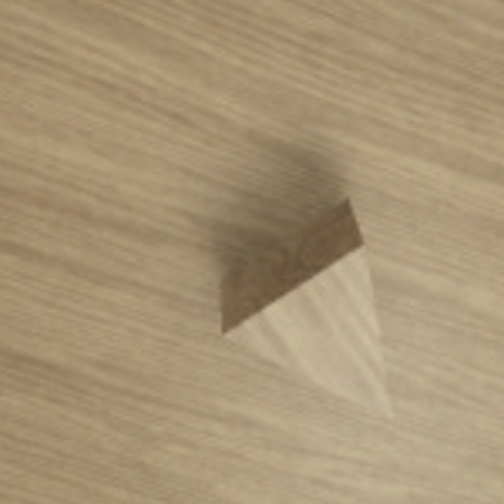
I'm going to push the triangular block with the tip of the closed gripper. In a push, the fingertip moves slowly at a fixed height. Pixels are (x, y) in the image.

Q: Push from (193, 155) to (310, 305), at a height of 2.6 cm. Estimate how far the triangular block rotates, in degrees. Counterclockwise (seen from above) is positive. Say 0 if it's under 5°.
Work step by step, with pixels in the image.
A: In the image, it goes mostly down.
The center of mass is at (320, 308). Projected to the push's height, it's at (323, 321).
The push's line passes through the center of mass.
Pushing down, through the center of mass, slides it with almost no turn.
Answer: 0
